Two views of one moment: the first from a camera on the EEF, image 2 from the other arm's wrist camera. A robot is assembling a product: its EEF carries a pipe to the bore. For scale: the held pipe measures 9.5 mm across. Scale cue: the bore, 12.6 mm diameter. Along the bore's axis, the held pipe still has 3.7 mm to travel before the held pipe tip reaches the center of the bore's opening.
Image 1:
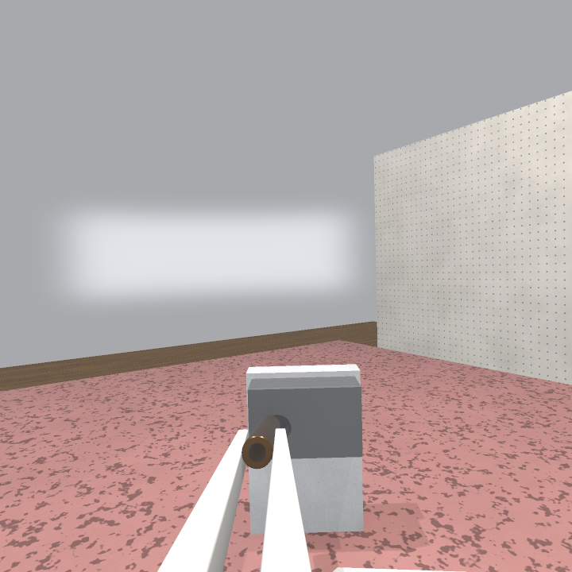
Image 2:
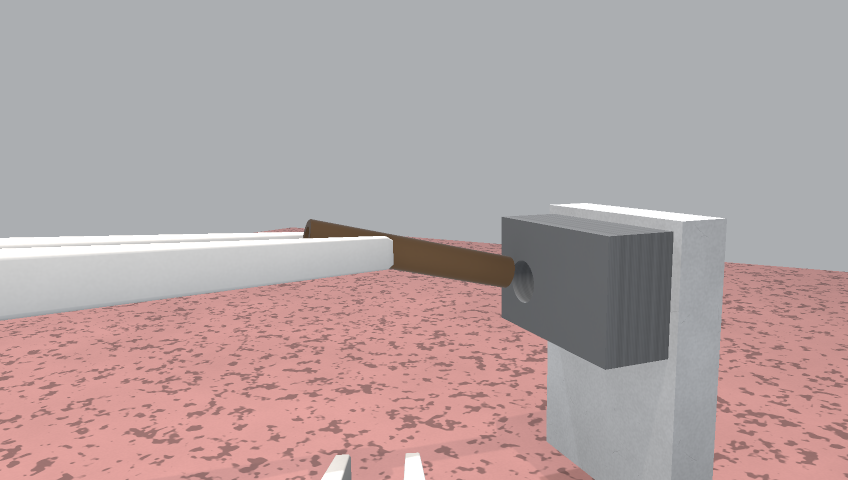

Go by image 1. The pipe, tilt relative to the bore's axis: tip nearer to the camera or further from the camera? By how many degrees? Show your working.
If it were straight, the pipe would be seen about 21° from end-on
It's seen about 8° from end-on
Its rear end leans 21 - 8 = 13° nearer to the camera, so its tip points further from the camera
Answer: 13° further
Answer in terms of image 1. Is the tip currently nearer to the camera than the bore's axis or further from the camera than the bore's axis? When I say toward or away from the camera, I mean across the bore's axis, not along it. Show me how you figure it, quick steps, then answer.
Image 1: tip at (269, 426), bore at (277, 428)
Image 2: tip at (506, 272), bore at (522, 281)
Let g be the gap along the axis, d the offset away from image 1's camera, and s the offset to the right in image 1
s ≈ -3.6 mm
In image 1 it looks -0.7 mm out along the axis: 0.36 g + 0.93 d + 0.02 s = -0.7
In image 2 it looks 4.5 mm out along the axis: 0.87 g + 0.18 d - 0.46 s = 4.5
Solving: g = 3.7 mm, d = -2.1 mm
Answer: nearer
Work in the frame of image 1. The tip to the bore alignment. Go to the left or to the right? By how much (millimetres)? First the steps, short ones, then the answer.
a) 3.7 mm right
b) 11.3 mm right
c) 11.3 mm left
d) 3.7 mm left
Tip at (269, 426), bore at (277, 428)
Gap along the axis ≈ 3.7 mm
Pushed straight in, it lands at (269, 423)
Its miss has a component of 8.0 px to the left
Scale that way ≈ 2.19 px/mm
Offset = 8.0 / 2.19 = 3.7 mm
Answer: a
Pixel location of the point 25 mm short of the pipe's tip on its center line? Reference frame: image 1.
(265, 434)
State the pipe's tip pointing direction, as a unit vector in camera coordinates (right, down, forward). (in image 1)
[0.00, 0.21, 0.98]
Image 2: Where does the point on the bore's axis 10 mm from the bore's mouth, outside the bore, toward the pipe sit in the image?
(492, 284)
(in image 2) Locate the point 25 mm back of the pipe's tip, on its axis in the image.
(430, 258)
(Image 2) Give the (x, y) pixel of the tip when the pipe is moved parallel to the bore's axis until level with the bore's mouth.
(517, 271)
